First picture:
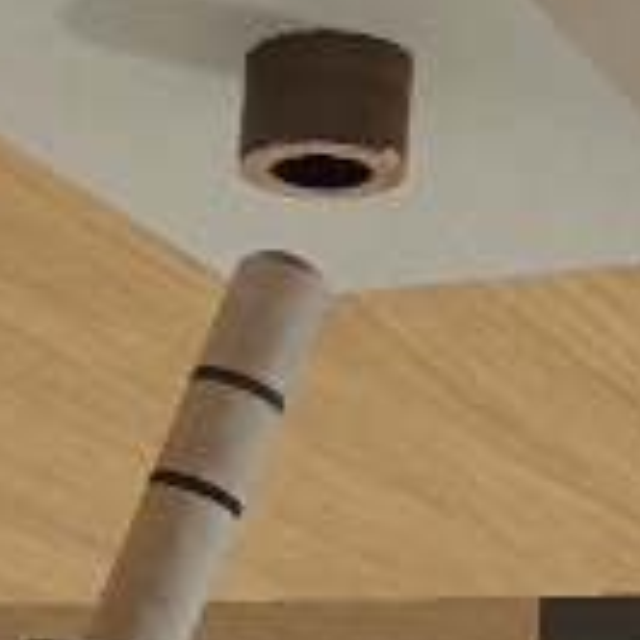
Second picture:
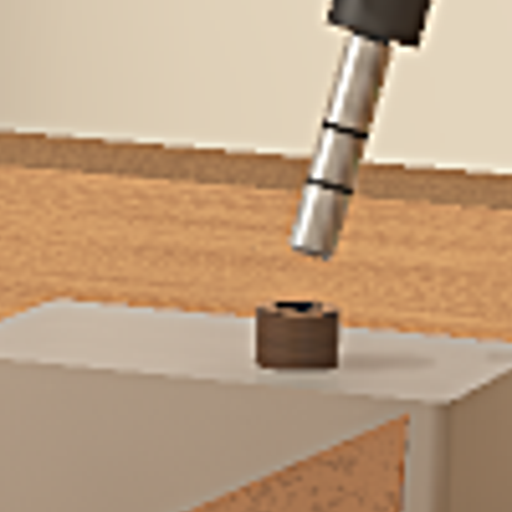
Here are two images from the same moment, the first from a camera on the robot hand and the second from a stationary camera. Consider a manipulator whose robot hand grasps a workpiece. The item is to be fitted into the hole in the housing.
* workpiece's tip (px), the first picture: (288, 265)
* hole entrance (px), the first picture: (321, 171)
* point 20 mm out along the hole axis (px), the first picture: (299, 464)
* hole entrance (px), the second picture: (298, 306)
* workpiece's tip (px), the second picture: (309, 256)
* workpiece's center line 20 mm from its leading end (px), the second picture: (351, 108)
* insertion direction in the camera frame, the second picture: [-0.03, 0.97, 0.26]
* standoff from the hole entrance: 6.6 mm
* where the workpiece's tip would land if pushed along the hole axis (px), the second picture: (308, 305)
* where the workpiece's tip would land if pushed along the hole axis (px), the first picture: (295, 170)

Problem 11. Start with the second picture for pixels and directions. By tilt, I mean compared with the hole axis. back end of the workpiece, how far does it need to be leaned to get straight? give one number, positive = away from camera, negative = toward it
-10°

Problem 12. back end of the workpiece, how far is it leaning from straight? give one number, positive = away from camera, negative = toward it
+10°

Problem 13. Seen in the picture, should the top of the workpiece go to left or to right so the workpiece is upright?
left

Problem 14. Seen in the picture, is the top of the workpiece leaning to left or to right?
right

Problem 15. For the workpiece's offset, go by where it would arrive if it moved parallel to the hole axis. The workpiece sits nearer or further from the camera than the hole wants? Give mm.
Further, 1.1 mm.

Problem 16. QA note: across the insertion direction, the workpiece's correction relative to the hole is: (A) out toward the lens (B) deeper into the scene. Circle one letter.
A
